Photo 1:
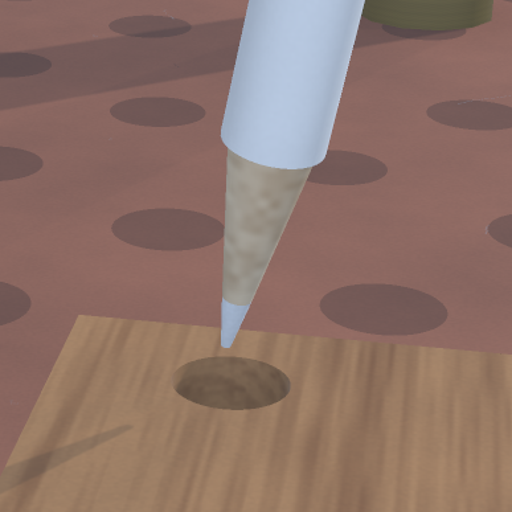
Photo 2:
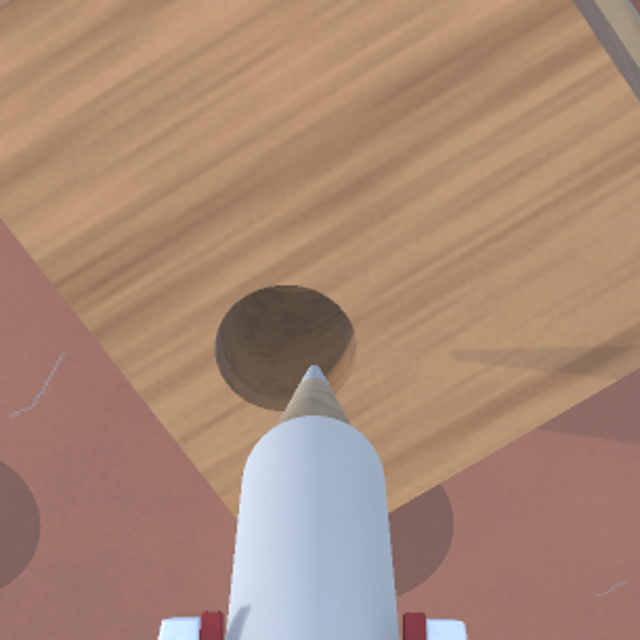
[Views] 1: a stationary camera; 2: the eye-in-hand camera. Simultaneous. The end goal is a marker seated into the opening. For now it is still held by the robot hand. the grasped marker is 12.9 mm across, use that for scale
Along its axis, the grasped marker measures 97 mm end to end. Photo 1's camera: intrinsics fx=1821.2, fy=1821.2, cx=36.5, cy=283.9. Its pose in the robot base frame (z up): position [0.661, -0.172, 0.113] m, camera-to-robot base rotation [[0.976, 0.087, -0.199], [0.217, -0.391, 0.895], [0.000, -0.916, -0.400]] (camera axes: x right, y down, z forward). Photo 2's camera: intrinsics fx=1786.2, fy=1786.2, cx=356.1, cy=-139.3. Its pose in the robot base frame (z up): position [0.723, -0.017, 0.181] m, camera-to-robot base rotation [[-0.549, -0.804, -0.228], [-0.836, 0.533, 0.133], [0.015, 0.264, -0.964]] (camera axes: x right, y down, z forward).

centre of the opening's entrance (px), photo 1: (230, 382)
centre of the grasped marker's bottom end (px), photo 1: (225, 345)
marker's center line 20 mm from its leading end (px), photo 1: (256, 212)
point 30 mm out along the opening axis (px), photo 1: (240, 169)
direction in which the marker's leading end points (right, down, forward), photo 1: [-0.14, 0.84, 0.53]
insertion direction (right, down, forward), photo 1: [0.00, 0.92, 0.40]
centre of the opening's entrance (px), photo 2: (286, 349)
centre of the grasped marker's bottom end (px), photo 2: (314, 371)
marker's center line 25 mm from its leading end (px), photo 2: (313, 464)
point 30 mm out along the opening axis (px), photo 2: (278, 515)
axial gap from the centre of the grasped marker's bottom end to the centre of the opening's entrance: 7.0 mm
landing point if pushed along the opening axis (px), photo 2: (314, 336)
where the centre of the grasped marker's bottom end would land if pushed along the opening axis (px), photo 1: (223, 393)
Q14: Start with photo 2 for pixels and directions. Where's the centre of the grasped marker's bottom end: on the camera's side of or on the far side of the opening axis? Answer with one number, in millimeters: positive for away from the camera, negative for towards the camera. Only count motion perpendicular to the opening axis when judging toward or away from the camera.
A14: -1.6
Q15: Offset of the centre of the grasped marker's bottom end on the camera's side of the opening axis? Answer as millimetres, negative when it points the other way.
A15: 1.6
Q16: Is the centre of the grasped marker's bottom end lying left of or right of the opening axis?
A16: right
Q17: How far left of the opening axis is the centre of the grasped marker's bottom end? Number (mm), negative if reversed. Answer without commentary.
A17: -3.2
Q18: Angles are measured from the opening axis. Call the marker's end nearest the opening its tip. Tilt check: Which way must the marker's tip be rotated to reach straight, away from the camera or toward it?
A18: The tip must be rotated 12° toward the camera.
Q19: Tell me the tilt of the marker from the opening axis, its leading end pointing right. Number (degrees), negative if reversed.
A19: 0
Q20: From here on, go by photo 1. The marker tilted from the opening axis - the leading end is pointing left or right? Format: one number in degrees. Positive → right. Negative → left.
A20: -9
